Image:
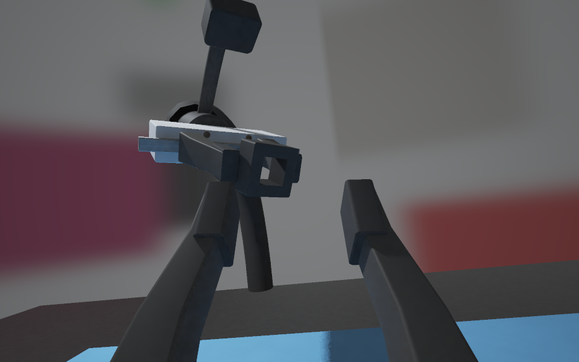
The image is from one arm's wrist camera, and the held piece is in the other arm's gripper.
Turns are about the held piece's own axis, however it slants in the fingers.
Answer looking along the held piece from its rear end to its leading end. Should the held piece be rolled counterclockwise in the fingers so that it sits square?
no
